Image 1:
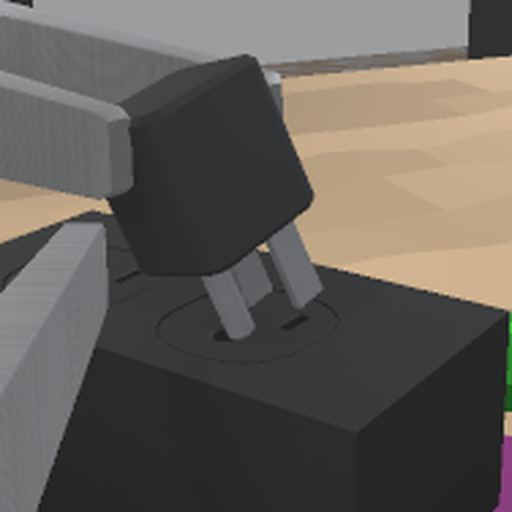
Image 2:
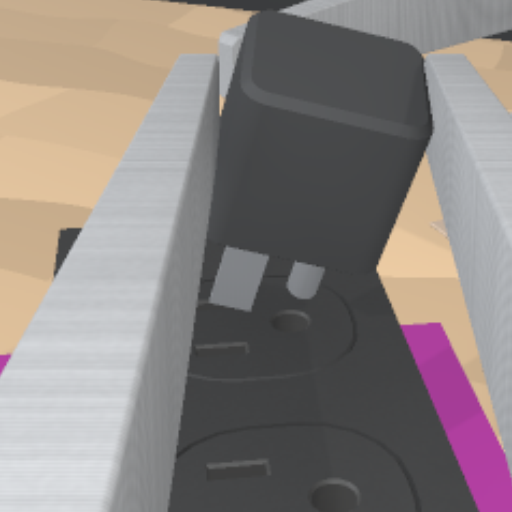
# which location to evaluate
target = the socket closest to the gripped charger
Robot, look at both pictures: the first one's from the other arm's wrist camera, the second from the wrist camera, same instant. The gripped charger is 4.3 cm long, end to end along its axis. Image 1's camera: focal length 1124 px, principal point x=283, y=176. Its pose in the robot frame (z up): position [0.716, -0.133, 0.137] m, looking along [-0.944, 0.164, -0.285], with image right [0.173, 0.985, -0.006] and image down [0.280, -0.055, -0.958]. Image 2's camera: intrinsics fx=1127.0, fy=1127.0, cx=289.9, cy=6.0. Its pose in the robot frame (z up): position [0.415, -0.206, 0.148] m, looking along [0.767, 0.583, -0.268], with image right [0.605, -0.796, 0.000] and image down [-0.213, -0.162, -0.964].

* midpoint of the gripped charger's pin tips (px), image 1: x=265, y=315
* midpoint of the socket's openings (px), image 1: x=248, y=322
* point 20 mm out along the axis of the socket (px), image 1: x=246, y=216
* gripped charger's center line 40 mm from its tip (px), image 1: x=170, y=106
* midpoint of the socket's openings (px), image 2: x=252, y=323
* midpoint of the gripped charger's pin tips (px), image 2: x=264, y=281
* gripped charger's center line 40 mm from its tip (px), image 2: x=334, y=81
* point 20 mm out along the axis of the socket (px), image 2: x=250, y=203
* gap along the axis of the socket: 3.8 mm
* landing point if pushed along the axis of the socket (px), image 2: x=264, y=303
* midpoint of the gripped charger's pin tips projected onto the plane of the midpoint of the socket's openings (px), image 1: x=265, y=335
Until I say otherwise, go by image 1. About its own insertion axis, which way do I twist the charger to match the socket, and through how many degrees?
Counterclockwise, through 8 degrees.
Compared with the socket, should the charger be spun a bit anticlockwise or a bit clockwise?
anticlockwise
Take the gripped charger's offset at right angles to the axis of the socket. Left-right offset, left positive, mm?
-3.0 mm
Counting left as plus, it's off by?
-3.0 mm
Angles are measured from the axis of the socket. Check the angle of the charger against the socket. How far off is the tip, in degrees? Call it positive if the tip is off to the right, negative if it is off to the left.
+22°
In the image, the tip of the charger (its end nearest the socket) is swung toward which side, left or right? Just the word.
right
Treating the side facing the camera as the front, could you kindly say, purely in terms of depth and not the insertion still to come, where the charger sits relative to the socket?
In front of it
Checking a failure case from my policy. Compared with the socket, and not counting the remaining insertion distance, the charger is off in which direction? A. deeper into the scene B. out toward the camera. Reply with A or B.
B
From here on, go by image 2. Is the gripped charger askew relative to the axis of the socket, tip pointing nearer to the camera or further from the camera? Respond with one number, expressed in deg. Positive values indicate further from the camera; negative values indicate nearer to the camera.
17
